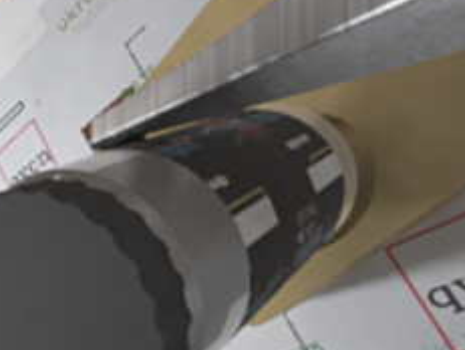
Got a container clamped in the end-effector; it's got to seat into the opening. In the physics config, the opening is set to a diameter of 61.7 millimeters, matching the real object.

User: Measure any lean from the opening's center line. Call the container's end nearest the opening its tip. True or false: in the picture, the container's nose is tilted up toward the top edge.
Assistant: True
